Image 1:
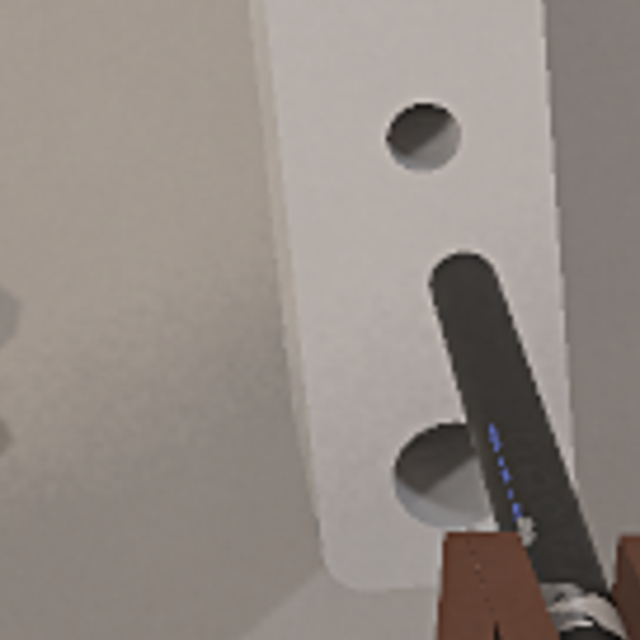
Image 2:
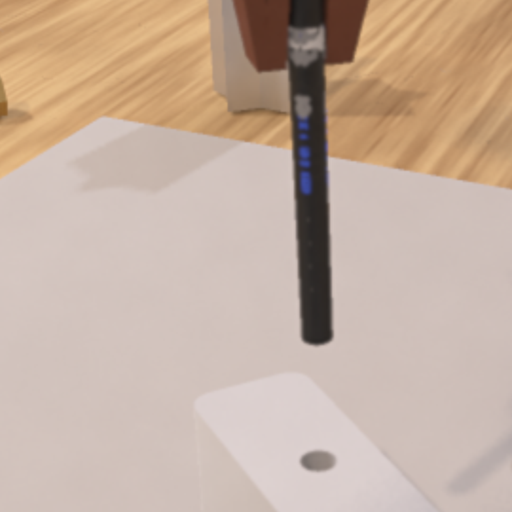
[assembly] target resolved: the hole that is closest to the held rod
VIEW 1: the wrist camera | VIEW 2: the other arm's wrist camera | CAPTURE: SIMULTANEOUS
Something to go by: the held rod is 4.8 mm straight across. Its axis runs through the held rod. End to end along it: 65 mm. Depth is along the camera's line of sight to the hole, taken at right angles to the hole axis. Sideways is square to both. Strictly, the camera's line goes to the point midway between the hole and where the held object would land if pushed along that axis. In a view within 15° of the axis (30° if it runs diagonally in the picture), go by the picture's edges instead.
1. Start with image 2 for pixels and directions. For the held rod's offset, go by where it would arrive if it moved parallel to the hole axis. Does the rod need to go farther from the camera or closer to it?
Farther from the camera, by 2.5 mm.
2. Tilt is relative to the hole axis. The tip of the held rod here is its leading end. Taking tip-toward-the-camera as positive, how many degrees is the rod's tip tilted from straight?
-2 degrees
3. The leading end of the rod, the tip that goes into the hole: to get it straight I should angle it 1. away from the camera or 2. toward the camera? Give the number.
2
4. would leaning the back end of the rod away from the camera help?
yes
